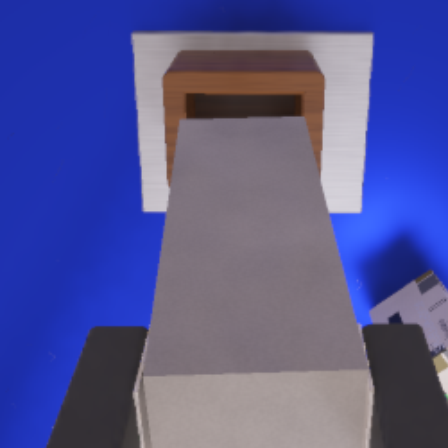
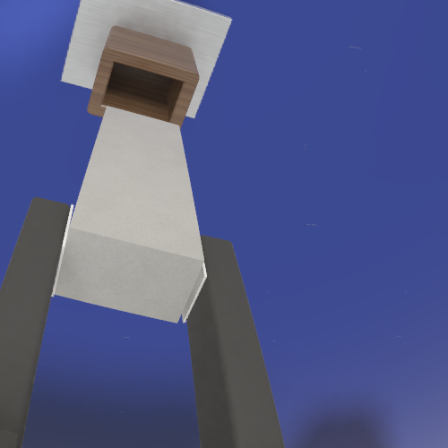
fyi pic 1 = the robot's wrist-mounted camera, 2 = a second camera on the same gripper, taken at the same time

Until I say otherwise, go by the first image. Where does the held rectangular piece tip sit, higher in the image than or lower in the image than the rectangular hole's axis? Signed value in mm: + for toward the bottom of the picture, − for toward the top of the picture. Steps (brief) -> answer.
Tip at (243, 154), rectangular hole at (243, 133)
Gap along the axis ≈ 47.4 mm
Pushed straight in, it lands at (244, 120)
Its miss has a component of 12.8 px toward the top of the picture
Scale that way ≈ 2.77 px/mm
Offset = 12.8 / 2.77 = 4.6 mm
Answer: -4.6
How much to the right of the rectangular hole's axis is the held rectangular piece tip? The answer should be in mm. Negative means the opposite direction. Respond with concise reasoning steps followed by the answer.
Tip at (243, 154), rectangular hole at (243, 133)
Gap along the axis ≈ 47.4 mm
Pushed straight in, it lands at (244, 120)
Its miss has a component of 0.5 px right
Scale that way ≈ 2.76 px/mm
Offset = 0.5 / 2.76 = 0.2 mm
Answer: 0.2
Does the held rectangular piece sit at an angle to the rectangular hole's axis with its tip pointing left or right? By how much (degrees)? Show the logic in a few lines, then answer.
Tip at (243, 154)
50 mm back along its center line: (247, 232)
If it were straight, that would be at (241, 207)
The difference has a component of 5.8 px right
At about 4.06 px/mm, that's 5.8 / 4.06 = 1.4 mm
Its back end leans asin(1.4 / 50) = 2° that way, so its tip points left
Answer: 2 degrees left
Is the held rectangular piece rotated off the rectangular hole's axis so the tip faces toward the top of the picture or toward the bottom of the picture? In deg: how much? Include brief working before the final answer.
Tip at (243, 154)
50 mm back along its center line: (247, 232)
If it were straight, that would be at (241, 207)
The difference has a component of 25.8 px toward the bottom of the picture
At about 3.84 px/mm, that's 25.8 / 3.84 = 6.7 mm
Its back end leans asin(6.7 / 50) = 8° that way, so its tip points toward the top of the picture
Answer: 8 degrees up
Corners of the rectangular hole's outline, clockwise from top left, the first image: (185, 94), (302, 94), (300, 170), (187, 170)
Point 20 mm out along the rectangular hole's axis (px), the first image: (243, 147)
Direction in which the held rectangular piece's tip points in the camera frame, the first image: [-0.03, -0.56, 0.83]
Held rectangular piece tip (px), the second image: (137, 136)
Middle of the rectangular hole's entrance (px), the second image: (142, 93)
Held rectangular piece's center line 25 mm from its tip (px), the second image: (135, 154)
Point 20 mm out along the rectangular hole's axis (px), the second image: (141, 107)
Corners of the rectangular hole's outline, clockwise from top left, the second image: (113, 62), (183, 82), (168, 123), (101, 105)
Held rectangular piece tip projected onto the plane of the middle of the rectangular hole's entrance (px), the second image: (139, 100)
